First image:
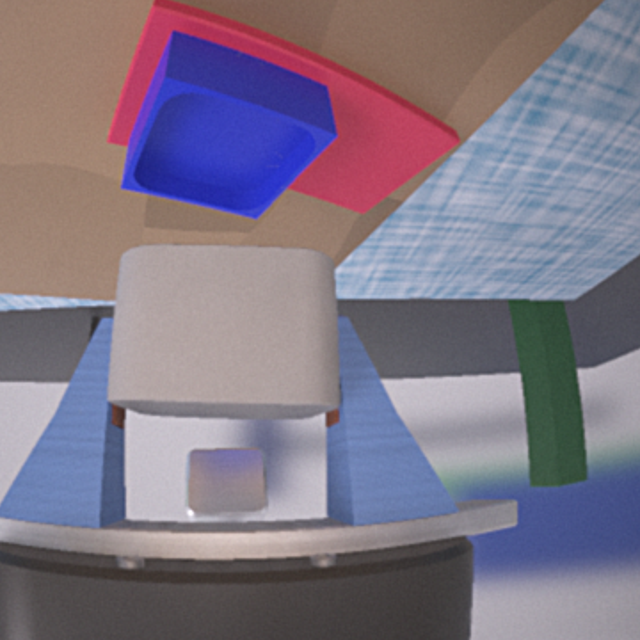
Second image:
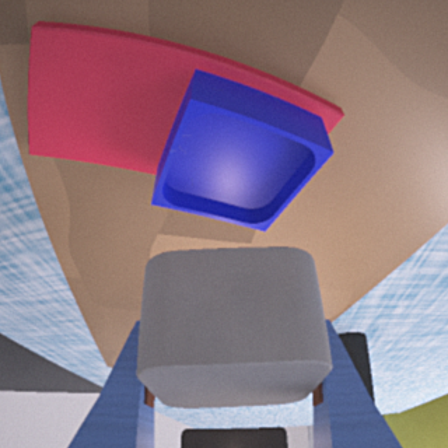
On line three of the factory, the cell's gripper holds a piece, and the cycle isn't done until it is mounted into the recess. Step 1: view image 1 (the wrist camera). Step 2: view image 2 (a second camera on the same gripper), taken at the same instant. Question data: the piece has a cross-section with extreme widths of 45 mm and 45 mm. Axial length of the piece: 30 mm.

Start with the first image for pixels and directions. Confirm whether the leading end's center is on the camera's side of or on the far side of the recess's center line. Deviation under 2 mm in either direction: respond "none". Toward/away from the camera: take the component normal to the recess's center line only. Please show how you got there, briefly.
The first image: leading end at (227, 286), recess at (220, 160)
The second image: leading end at (230, 293), recess at (235, 176)
Let g be the gap along the axis, d the offset away from the first image's camera, and s the offset to the right in the first image
s ≈ 2.3 mm
In the first image it looks 29.6 mm out along the axis: 0.76 g + 0.65 d - 0.01 s = 29.6
In the second image it looks 34.1 mm out along the axis: 0.68 g - 0.73 d - 0.03 s = 34.1
Solving: g = 44.0 mm, d = -5.8 mm
So: camera's side
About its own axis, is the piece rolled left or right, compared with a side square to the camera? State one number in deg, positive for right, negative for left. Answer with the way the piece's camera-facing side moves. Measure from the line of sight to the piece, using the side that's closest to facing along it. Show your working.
Across its leading end, its midline runs from (134, 284) to (320, 289)
Square to the camera, that would run from (134, 284) to (320, 289)
So it's rolled about 0°
So: 0
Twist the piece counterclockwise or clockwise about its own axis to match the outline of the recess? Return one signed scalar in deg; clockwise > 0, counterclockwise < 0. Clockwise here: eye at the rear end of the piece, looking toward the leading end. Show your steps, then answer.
Across its leading end, its midline runs from (134, 284) to (320, 289)
Matched to the recess, that would run from (134, 270) to (306, 301)
So it's rolled about 23° counterclockwise
So: 23
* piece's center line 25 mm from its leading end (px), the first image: (224, 391)
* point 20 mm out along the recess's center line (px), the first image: (219, 215)
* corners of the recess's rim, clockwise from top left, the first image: (169, 84), (328, 137), (254, 215), (127, 186)
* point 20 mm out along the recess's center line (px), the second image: (237, 218)
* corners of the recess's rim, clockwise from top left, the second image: (194, 106), (326, 154), (263, 228), (156, 202)
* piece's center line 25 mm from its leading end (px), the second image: (234, 373)
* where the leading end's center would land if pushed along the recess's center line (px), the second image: (229, 188)
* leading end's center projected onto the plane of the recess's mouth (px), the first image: (228, 148)
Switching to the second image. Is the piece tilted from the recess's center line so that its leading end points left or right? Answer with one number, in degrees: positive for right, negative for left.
-1
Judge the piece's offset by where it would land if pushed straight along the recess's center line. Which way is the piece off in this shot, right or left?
It's off to the left.
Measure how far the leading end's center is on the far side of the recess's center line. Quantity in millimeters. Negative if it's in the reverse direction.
5.8
